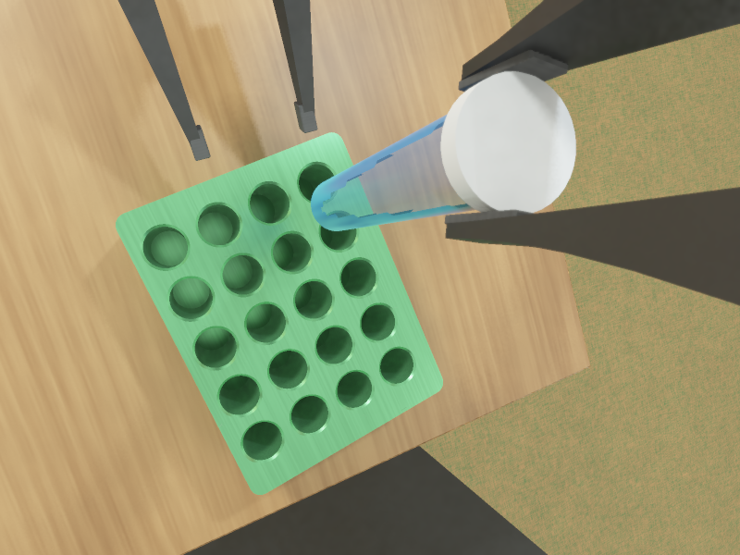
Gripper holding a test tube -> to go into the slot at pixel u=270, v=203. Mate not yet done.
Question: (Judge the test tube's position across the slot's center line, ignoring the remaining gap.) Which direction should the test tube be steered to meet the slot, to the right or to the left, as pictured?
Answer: It should be steered to the left.
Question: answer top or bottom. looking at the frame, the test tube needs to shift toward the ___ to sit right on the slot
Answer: top
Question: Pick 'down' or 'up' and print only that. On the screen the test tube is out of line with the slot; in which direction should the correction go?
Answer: up
